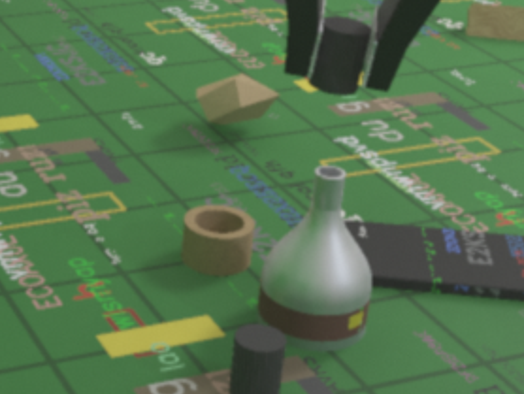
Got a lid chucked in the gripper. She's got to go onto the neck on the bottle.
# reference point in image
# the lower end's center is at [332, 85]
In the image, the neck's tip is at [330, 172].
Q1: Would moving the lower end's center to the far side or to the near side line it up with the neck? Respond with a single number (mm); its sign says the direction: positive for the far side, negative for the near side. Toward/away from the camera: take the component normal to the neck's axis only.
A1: -2
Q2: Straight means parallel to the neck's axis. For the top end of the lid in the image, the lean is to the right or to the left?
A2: right
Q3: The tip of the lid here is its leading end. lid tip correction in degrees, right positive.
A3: 5
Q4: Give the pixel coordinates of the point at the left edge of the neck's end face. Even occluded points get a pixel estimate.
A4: [315, 170]
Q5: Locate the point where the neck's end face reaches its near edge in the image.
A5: [329, 178]
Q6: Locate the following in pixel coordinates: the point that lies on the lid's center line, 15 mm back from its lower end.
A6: [342, 43]
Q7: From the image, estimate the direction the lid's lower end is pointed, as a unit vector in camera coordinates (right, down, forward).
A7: [-0.11, 0.89, 0.45]
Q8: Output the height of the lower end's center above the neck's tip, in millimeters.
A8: 31
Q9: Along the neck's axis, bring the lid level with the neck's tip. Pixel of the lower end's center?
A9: [321, 168]
